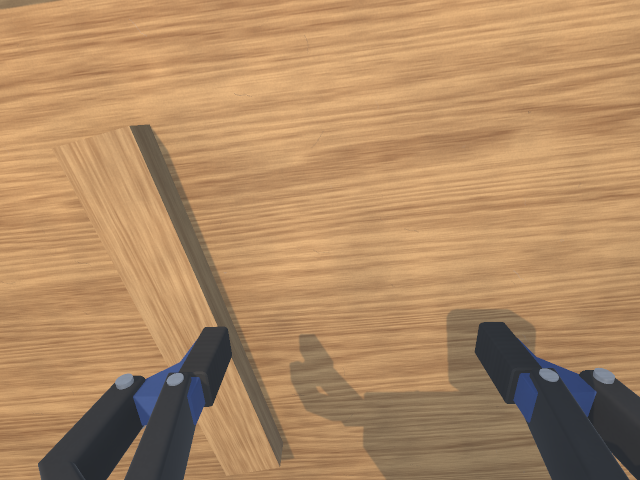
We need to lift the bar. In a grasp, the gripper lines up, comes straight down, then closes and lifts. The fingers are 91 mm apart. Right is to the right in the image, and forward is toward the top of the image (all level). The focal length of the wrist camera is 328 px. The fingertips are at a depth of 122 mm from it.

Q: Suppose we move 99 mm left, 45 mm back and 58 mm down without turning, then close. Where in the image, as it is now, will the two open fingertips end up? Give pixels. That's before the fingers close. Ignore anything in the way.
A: (99, 337) and (250, 335)

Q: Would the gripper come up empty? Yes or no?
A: No
